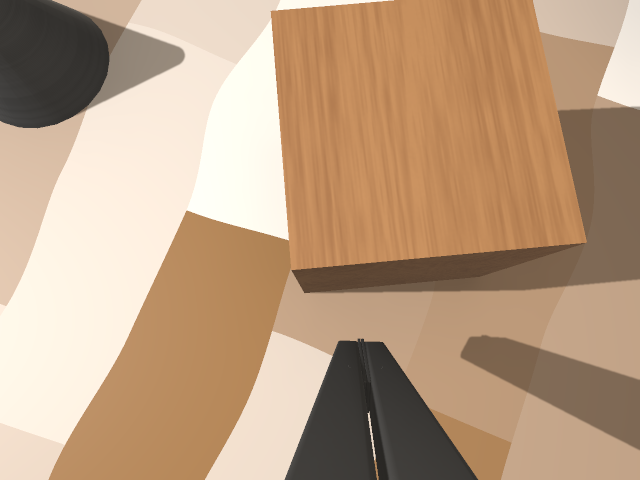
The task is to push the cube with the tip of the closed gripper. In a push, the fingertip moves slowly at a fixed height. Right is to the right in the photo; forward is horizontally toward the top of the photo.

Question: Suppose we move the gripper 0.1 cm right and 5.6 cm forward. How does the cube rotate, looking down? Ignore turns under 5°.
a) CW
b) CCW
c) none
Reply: a

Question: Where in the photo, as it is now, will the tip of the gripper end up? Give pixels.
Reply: (360, 156)

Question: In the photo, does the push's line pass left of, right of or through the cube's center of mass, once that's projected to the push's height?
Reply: Left of it
